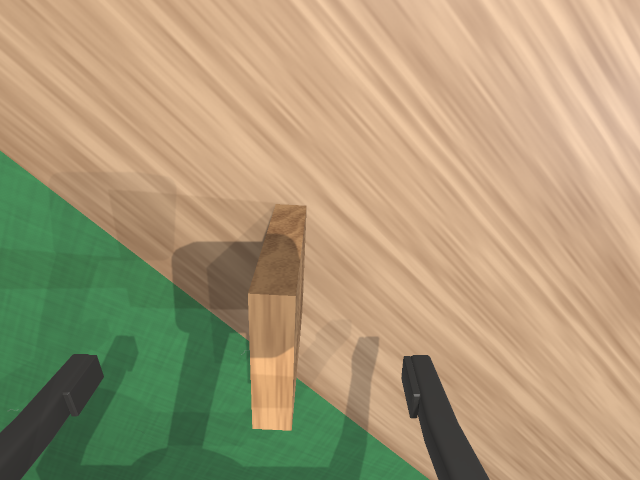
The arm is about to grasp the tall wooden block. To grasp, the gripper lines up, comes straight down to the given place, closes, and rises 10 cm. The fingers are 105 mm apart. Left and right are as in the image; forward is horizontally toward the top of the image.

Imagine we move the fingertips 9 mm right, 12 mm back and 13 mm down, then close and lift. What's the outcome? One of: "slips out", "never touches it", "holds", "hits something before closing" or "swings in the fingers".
holds

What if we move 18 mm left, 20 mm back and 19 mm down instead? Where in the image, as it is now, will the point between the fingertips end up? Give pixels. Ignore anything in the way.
[218, 368]

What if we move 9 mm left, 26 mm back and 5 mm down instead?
[236, 406]

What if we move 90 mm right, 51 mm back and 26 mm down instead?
[463, 411]

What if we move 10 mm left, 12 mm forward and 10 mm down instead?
[223, 320]

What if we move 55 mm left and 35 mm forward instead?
[66, 278]

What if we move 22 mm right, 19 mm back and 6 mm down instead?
[313, 393]

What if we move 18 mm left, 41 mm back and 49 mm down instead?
[237, 356]
